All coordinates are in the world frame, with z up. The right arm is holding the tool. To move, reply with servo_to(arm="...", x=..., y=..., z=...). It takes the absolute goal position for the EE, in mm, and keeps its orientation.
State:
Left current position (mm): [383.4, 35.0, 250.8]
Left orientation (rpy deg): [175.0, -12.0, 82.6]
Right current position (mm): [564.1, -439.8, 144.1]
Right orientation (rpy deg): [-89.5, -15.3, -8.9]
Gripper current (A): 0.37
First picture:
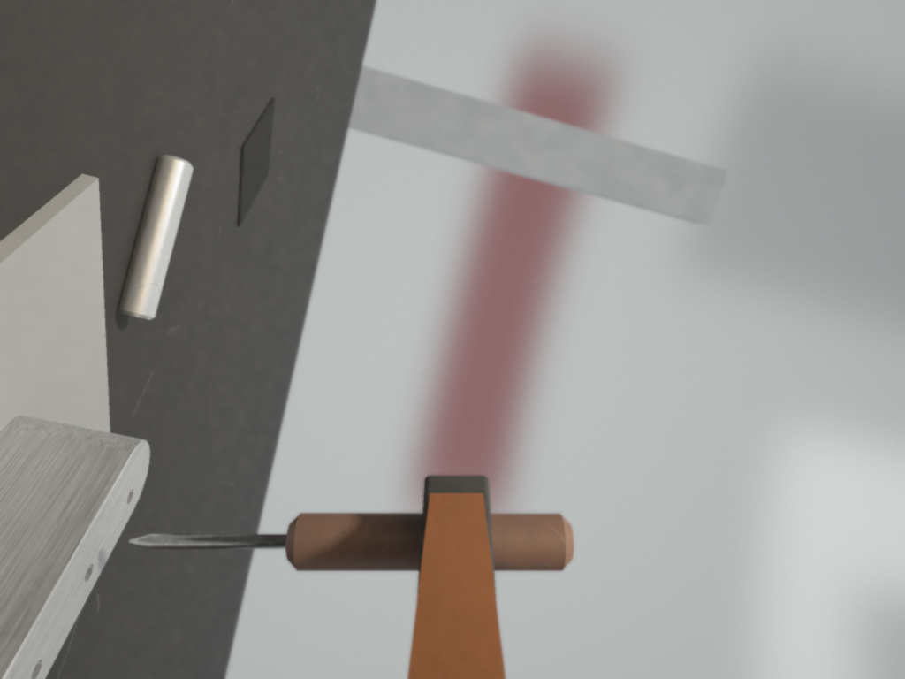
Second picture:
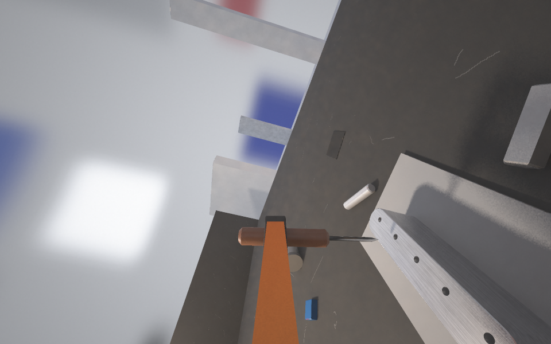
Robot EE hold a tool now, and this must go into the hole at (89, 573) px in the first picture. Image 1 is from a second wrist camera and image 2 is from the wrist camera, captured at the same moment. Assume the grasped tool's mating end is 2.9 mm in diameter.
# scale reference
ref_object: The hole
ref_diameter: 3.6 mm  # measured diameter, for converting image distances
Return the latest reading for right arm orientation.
[-89.5, -15.3, -8.9]
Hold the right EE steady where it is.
servo_to(arm="right", x=564.1, y=-439.8, z=144.1)
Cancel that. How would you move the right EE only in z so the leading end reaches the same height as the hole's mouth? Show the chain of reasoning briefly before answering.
Now at [564.1, -439.8, 144.1]
Move by [0.0, 0.0, -6.3]
x: 564.1 + 0.0 = 564.1
y: -439.8 + 0.0 = -439.8
z: 144.1 - 6.3 = 137.8
So: servo_to(arm="right", x=564.1, y=-439.8, z=137.8)
